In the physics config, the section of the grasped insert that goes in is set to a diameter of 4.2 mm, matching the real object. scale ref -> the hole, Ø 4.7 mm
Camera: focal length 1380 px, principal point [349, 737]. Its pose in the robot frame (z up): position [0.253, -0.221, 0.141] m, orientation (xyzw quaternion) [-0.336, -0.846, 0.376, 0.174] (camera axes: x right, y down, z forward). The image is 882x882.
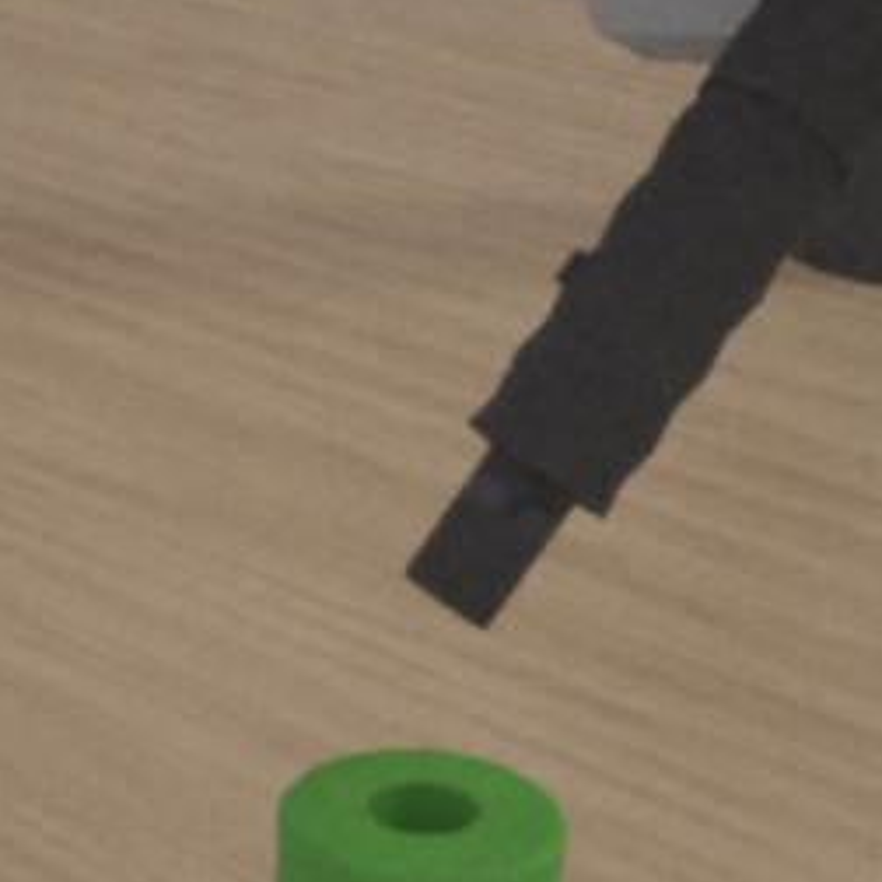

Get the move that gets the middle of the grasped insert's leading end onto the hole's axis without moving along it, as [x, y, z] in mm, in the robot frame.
[2.2, 1.5, 0.7]

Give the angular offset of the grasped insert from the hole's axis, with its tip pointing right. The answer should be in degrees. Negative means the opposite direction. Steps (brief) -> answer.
Tip at [443, 602]
20 mm back along its center line: [747, 169]
If it were straight, that would be at [483, 51]
The difference has a component of 287.9 px right
At about 27.87 px/mm, that's 287.9 / 27.87 = 10.3 mm
Its rear end leans asin(10.3 / 20) = 31° that way, so its tip points left
Final answer: -31

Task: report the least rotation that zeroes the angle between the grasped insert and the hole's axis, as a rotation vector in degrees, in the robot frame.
[14, 30, 9]

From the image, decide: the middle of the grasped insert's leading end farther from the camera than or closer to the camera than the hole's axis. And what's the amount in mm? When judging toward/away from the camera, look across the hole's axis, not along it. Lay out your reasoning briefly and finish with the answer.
Tip at [443, 602], hole at [422, 806]
Gap along the axis ≈ 7.9 mm
Pushed straight in, it lands at [430, 777]
Its miss has a component of 29.2 px farther from the camera
Scale that way ≈ 10.77 px/mm
Offset = 29.2 / 10.77 = 2.7 mm
Final answer: 2.7 mm farther

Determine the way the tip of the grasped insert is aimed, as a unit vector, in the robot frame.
[0.66, -0.09, -0.74]

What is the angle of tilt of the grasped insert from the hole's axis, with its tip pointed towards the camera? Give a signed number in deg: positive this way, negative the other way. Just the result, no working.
15

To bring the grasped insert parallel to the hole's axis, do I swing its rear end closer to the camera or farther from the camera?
Closer

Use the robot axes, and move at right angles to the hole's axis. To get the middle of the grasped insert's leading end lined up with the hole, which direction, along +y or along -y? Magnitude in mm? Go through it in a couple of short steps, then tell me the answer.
Move right ≈ -0.3 mm, along [-0.65, 0.76, 0.03]
Move farther from the camera ≈ -2.7 mm, along [-0.74, -0.62, -0.28]
y: -0.3 × 0.76 + -2.7 × -0.62 = 1.4 mm
Final answer: 1.4 mm +y

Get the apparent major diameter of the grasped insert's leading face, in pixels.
102

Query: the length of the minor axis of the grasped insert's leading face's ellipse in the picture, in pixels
5

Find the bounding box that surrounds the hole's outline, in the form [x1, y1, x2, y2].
[365, 780, 479, 834]

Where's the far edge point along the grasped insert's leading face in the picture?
[437, 595]

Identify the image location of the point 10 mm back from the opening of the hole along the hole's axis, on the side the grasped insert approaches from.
[438, 573]

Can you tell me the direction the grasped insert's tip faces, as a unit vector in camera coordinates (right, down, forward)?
[-0.57, 0.81, 0.17]
